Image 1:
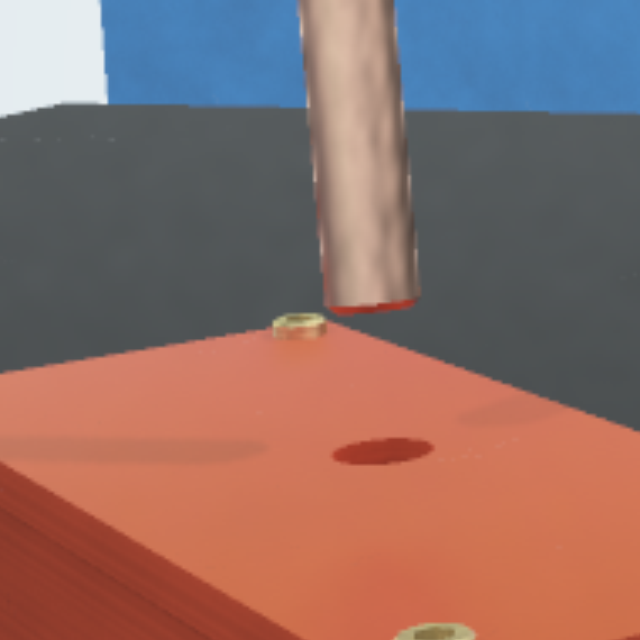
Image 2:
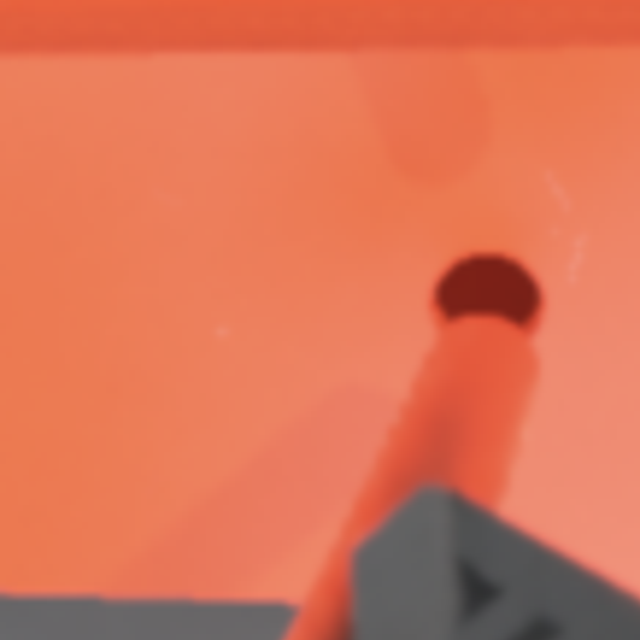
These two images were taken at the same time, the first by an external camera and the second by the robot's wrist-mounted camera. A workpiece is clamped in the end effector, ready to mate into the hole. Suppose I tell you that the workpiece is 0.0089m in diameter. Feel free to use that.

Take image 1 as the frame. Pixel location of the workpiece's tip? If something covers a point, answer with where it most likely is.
(374, 309)

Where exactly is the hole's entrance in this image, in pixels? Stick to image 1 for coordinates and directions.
(382, 451)

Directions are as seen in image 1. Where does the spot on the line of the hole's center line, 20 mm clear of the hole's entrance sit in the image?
(370, 244)

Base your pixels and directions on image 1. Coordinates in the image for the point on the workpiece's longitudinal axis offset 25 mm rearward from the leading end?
(350, 44)

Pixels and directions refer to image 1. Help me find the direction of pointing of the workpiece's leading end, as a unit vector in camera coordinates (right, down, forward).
[0.09, 1.00, 0.02]

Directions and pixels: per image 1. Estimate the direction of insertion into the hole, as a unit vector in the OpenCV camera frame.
[0.03, 0.99, 0.14]

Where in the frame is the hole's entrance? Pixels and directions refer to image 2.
(487, 305)

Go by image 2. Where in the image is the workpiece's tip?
(484, 367)

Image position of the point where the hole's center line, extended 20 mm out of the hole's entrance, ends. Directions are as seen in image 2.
(483, 400)

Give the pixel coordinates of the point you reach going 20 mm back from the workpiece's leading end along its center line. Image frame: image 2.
(442, 473)

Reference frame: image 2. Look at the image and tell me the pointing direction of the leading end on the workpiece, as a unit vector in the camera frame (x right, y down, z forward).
[0.26, -0.35, 0.90]

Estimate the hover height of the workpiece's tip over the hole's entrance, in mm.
13.8 mm

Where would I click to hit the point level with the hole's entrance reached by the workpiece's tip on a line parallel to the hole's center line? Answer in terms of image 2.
(486, 305)

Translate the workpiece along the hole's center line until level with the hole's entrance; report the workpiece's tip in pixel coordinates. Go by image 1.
(382, 451)

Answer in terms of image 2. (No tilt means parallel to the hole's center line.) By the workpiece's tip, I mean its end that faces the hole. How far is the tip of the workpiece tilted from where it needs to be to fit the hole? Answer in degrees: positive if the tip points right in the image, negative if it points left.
+7°

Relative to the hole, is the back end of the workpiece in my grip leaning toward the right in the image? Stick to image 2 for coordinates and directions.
No

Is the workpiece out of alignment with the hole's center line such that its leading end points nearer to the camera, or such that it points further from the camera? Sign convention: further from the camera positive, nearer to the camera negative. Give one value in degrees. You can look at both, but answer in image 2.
1

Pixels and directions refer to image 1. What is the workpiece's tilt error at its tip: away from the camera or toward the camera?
The tip is off by 7° toward the camera.

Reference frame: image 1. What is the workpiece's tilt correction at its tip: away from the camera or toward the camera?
The tip needs 7° away from the camera.
